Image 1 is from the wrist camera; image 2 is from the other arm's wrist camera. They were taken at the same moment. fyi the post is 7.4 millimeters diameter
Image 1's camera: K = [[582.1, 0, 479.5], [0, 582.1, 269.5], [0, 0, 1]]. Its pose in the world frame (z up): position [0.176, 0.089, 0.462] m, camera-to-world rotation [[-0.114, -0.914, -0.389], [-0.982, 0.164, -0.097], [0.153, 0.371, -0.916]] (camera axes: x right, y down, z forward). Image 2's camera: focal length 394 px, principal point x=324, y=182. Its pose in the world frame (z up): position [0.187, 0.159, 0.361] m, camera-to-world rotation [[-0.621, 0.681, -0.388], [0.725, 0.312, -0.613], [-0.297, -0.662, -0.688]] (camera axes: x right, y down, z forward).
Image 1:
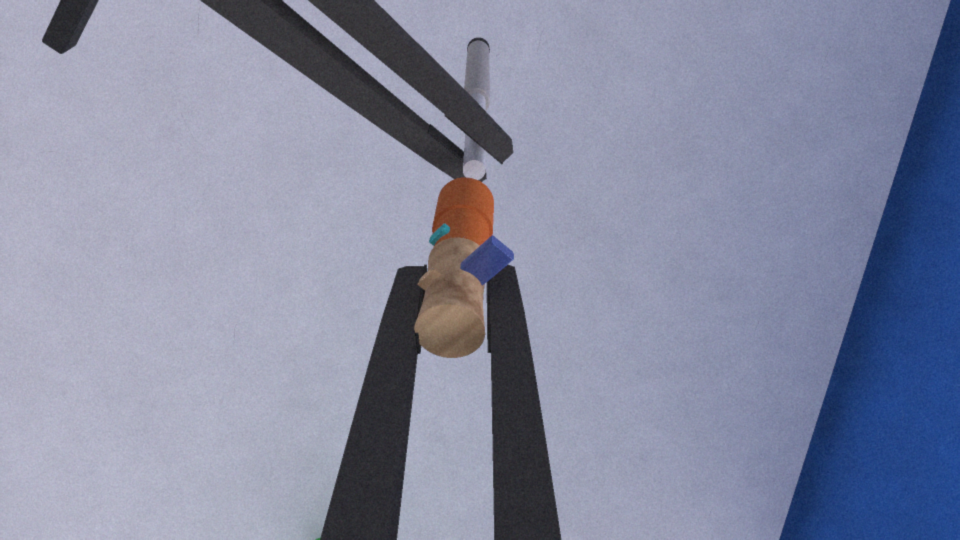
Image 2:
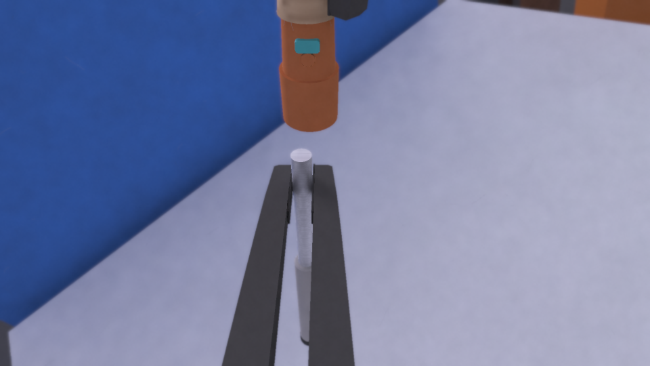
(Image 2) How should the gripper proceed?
Tilt the gripped cover's back end 3° further from the camera, pivoting on its leading end. Move the gripped cover 4 mm to the left. Then guide it straight on.
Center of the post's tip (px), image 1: x=474, y=170
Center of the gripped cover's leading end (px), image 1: x=466, y=202
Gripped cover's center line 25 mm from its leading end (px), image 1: x=460, y=247
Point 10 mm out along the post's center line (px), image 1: x=473, y=185
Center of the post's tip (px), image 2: x=301, y=155
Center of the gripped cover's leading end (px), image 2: x=310, y=116
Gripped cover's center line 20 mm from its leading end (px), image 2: x=308, y=57
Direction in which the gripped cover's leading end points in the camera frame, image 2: [0.00, 0.71, 0.71]
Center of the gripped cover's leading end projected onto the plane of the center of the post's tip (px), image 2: x=311, y=154
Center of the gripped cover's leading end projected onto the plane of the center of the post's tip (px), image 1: x=467, y=178
